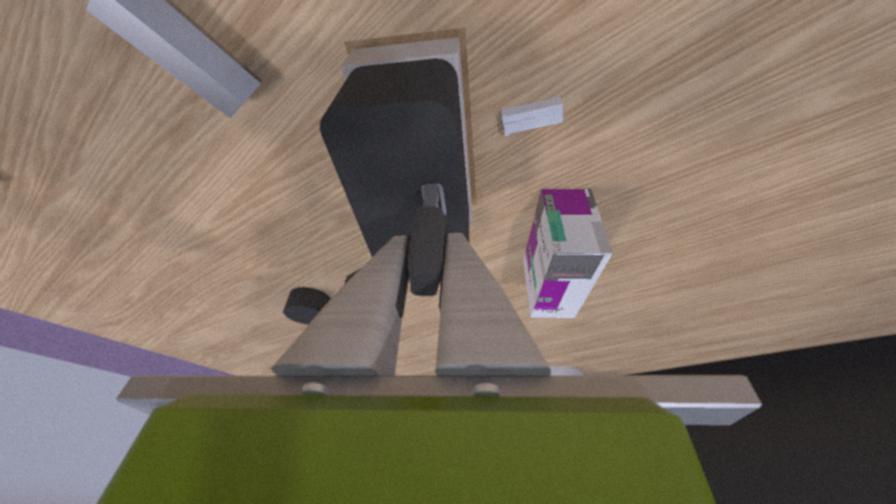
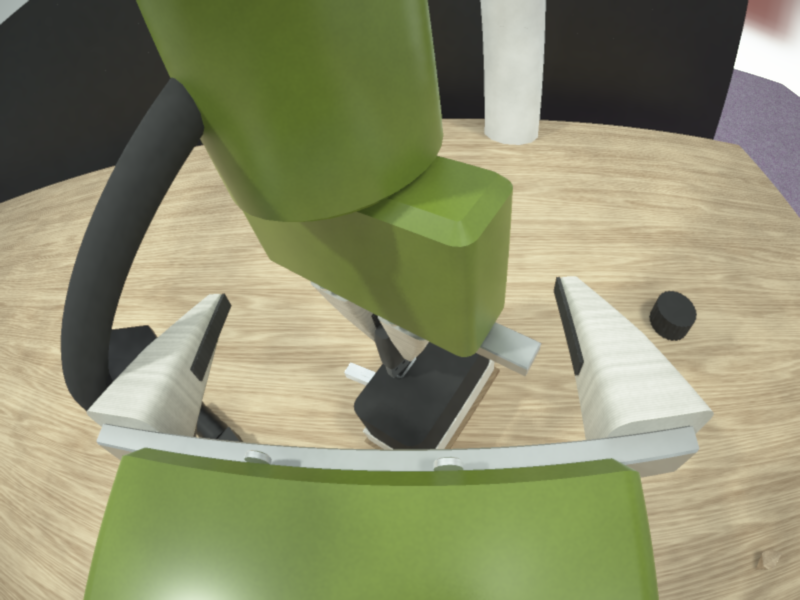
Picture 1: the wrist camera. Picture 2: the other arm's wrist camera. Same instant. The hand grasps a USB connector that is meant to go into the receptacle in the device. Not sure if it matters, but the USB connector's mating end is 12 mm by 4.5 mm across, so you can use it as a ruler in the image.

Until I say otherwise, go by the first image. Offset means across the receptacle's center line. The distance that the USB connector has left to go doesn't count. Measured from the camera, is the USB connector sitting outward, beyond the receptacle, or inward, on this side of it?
Inward

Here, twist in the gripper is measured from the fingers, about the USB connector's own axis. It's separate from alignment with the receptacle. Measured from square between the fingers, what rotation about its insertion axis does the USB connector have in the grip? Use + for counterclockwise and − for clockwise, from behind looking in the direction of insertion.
-9°

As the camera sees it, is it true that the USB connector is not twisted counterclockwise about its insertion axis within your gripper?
Yes

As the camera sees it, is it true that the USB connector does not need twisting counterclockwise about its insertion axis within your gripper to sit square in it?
No

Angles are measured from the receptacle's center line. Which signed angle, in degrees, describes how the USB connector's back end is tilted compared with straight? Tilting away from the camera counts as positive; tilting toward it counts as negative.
+2°

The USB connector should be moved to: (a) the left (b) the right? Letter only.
b

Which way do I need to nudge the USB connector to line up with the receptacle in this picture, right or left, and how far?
Right, 0.9 mm

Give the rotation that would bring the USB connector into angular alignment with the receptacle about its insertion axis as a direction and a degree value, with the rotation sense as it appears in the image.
anticlockwise 9 deg
